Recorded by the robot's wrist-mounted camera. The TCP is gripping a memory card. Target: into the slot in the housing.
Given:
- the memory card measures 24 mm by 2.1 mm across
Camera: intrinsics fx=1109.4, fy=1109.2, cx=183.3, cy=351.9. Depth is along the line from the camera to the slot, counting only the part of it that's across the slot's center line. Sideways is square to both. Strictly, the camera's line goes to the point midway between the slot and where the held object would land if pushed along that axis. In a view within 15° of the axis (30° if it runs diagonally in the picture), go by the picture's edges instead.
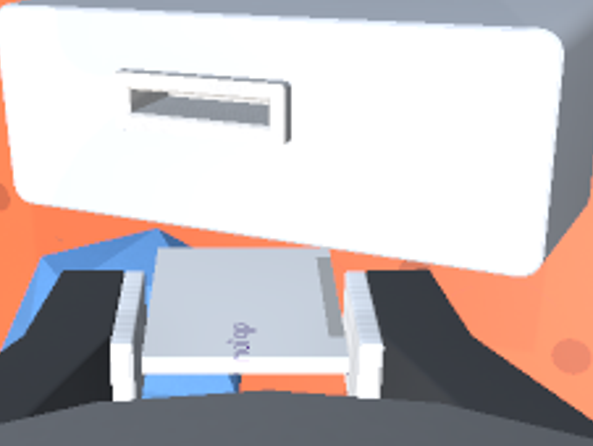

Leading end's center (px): (243, 254)
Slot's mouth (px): (195, 107)
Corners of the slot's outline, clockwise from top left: (127, 89), (267, 101), (267, 126), (129, 113)
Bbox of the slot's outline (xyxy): [127, 89, 267, 126]
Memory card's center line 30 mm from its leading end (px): (244, 358)
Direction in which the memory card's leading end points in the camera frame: [0.04, -0.48, 0.87]
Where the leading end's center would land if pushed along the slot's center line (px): (312, 204)
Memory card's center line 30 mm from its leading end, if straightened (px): (127, 337)

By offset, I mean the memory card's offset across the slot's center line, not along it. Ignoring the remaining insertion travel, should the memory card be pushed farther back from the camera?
Yes.

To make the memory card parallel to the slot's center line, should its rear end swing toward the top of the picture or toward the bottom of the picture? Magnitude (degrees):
Up, 17°

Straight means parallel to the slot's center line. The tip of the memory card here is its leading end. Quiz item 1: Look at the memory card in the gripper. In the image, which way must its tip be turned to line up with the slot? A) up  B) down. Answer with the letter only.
B

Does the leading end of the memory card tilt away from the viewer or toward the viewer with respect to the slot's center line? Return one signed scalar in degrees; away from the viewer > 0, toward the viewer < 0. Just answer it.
23

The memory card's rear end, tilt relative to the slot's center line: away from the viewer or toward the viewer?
Toward

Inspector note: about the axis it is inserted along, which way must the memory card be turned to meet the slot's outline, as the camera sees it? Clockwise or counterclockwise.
counterclockwise

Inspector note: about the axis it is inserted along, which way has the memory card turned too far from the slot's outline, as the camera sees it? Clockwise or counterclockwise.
clockwise
